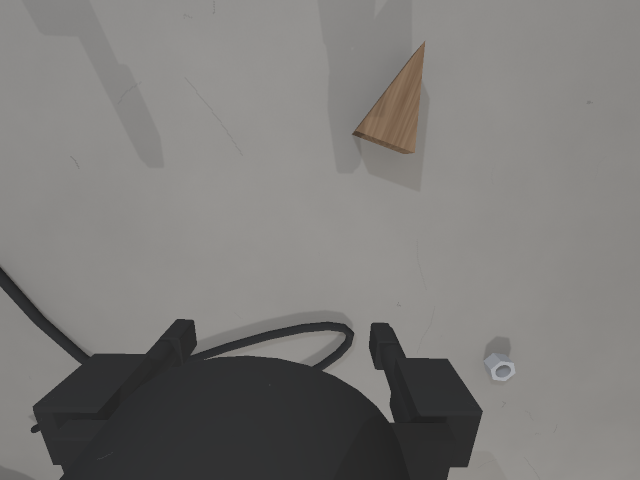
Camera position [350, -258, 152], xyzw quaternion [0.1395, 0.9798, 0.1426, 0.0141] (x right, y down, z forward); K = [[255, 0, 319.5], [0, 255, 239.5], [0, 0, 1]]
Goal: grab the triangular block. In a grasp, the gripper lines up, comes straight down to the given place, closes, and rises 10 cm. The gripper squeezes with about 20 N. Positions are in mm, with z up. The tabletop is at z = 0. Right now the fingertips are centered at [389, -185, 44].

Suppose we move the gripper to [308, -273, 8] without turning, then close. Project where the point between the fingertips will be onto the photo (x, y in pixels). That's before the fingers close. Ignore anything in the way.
[388, 110]

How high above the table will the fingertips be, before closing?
8 mm

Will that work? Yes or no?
Yes

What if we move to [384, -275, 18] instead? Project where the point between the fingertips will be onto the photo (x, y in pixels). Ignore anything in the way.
[242, 150]

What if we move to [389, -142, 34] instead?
[308, 383]

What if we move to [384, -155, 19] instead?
[311, 345]

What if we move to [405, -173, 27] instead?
[267, 339]
